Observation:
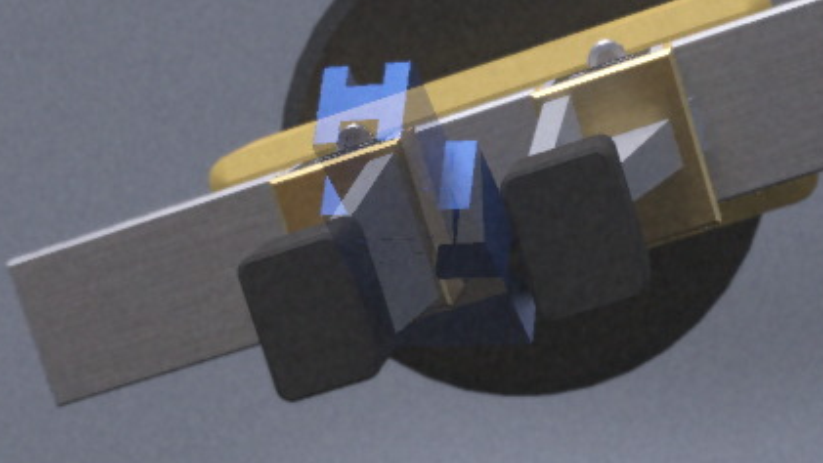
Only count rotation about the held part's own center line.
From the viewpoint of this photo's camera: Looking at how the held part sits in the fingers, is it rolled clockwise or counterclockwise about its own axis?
clockwise
